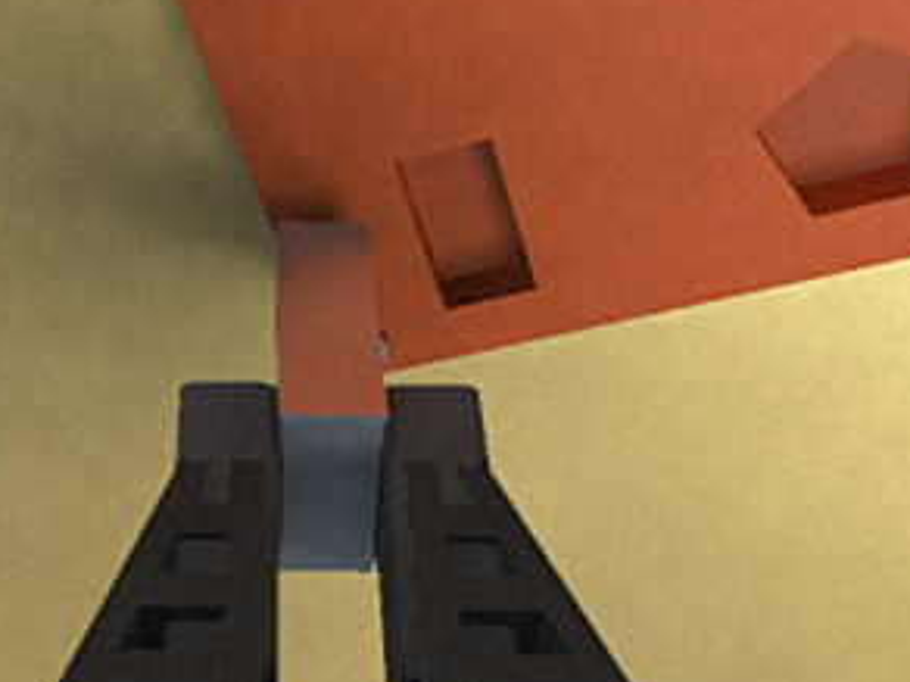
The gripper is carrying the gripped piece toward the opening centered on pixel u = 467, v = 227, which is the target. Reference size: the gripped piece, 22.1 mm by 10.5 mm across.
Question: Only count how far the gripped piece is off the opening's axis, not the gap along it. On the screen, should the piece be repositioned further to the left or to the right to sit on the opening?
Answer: It should be repositioned further to the right.
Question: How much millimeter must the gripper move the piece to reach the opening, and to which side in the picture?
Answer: 18.2 mm to the right
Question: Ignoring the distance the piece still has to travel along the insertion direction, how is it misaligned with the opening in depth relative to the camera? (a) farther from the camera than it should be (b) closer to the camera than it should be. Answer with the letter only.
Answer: a
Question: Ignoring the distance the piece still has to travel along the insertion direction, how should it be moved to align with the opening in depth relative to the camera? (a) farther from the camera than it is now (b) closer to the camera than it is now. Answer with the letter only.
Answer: b
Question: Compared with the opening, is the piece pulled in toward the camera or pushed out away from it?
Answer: Pushed out
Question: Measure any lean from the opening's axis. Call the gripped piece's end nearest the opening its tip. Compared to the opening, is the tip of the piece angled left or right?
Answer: Left.
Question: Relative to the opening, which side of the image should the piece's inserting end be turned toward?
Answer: Right
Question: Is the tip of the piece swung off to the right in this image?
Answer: No.
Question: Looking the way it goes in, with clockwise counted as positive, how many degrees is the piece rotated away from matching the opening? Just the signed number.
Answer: +20
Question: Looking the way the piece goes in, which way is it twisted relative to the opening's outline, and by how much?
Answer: Clockwise, 20°
